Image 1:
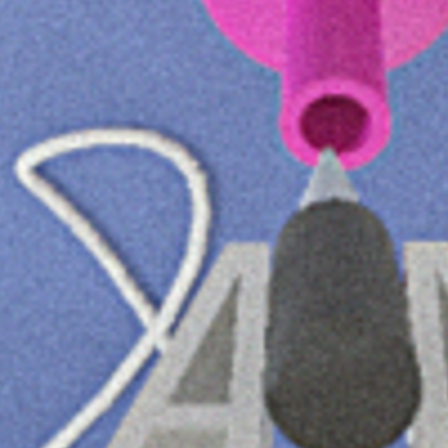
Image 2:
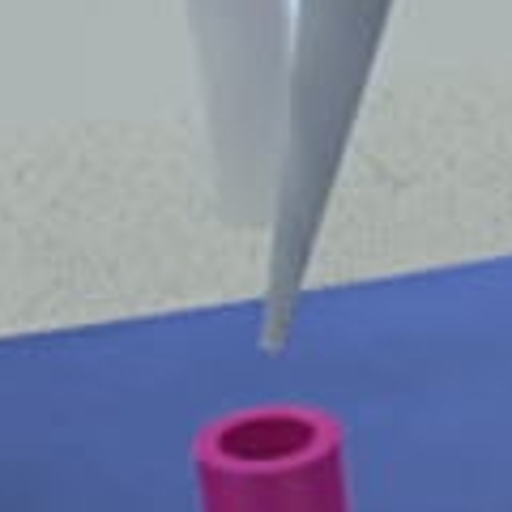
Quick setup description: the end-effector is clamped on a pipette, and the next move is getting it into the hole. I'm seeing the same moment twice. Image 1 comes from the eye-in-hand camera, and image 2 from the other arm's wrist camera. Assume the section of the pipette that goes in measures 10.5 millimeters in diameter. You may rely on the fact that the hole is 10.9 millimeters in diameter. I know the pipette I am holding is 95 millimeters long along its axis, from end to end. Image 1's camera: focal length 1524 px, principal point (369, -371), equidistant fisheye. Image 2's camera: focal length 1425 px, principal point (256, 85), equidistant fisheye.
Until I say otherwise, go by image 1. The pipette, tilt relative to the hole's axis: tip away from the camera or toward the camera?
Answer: away
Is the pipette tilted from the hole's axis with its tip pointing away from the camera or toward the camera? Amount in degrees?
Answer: away, 21°
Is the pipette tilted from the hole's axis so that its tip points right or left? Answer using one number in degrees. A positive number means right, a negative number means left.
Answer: -1
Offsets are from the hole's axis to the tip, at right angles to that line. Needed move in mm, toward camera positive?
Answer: -1 mm
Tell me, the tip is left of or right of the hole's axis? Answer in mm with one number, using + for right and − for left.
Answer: -1
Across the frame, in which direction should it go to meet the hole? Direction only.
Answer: right
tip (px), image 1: (328, 157)
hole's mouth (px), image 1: (335, 125)
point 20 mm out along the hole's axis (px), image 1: (336, 200)
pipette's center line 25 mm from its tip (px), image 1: (330, 197)
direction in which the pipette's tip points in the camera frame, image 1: [-0.04, 0.14, 0.99]
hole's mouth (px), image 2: (266, 437)
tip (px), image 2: (270, 345)
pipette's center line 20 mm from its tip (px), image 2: (306, 182)
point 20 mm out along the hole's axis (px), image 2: (246, 265)
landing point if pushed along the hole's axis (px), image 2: (281, 435)
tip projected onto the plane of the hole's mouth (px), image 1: (327, 118)
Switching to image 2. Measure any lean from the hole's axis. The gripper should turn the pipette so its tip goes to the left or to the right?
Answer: So the tip goes to the right.
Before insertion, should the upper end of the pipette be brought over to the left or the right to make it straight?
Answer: left
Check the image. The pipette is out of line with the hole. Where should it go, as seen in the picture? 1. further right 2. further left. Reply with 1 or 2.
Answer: 2
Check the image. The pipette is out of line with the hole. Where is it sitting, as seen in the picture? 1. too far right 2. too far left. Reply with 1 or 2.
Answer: 1
